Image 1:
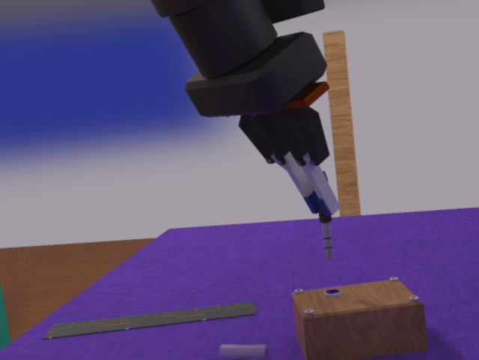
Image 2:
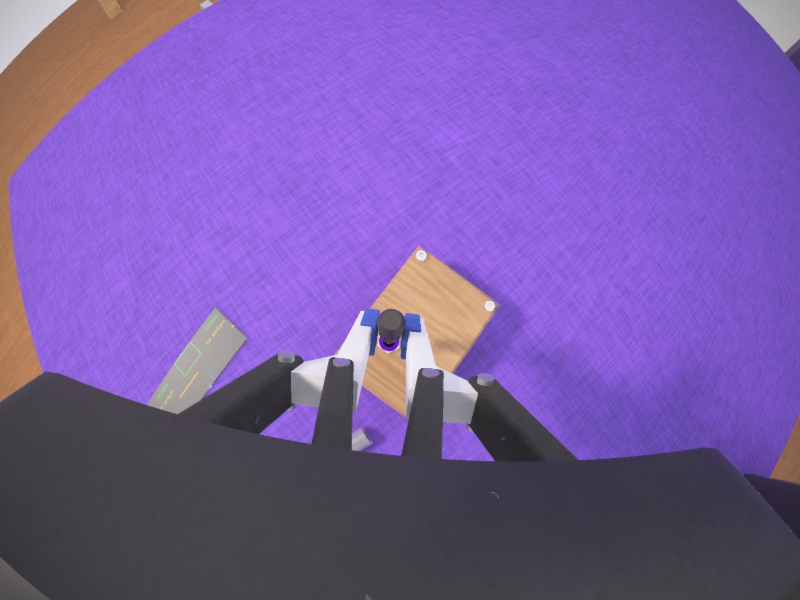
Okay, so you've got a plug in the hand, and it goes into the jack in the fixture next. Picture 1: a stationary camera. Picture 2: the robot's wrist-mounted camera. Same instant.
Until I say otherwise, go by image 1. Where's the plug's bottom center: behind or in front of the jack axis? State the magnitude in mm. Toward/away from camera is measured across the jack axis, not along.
0.1 mm in front
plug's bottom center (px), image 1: (329, 258)
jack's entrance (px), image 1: (332, 291)
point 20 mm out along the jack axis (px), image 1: (330, 266)
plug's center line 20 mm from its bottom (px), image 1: (326, 233)
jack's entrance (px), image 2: (389, 341)
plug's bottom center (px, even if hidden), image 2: (389, 337)
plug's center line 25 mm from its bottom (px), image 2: (390, 333)
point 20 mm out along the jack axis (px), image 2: (389, 338)
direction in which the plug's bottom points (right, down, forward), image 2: [-0.04, 0.18, 0.98]
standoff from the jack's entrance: 26.5 mm
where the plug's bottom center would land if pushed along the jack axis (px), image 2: (389, 341)
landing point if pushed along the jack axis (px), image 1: (332, 291)
